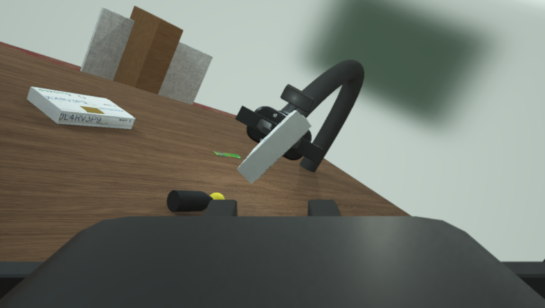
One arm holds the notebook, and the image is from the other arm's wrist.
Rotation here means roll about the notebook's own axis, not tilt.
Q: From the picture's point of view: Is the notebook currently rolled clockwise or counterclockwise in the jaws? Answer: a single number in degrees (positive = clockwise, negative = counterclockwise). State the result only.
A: 17
